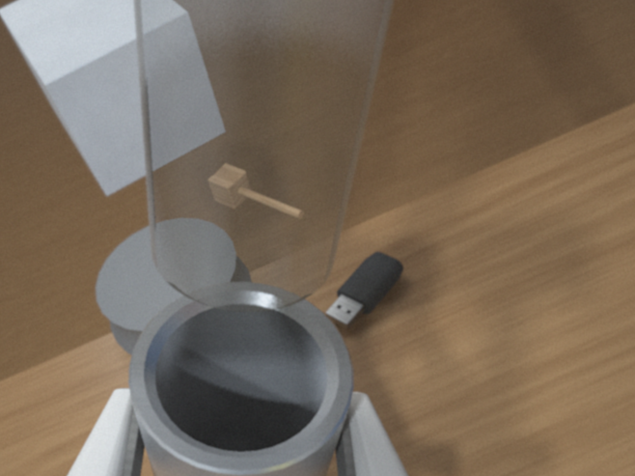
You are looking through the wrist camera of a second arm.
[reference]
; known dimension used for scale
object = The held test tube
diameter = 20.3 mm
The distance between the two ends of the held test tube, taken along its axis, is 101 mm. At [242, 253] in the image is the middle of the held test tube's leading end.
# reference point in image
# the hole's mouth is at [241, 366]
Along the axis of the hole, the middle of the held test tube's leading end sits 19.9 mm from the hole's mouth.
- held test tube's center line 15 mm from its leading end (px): [252, 130]
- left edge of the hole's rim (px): [154, 364]
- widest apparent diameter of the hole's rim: 174 px
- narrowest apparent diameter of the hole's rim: 148 px
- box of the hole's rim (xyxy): [154, 298, 328, 446]
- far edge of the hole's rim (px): [242, 298]
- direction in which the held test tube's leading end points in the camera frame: [-0.06, 0.67, 0.74]
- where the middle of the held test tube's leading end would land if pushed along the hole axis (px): [241, 351]
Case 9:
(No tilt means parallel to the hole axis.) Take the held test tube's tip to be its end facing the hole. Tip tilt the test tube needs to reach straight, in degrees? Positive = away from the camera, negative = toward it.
+7°
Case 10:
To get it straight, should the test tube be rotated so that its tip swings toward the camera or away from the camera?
Away from the camera
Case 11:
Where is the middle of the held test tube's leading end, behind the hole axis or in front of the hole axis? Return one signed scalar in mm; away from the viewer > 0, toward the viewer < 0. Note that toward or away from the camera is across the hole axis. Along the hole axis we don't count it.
3
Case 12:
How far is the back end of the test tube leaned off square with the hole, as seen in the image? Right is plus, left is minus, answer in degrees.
3°
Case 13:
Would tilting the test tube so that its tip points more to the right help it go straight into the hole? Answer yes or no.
yes
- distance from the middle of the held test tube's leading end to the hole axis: 3 mm
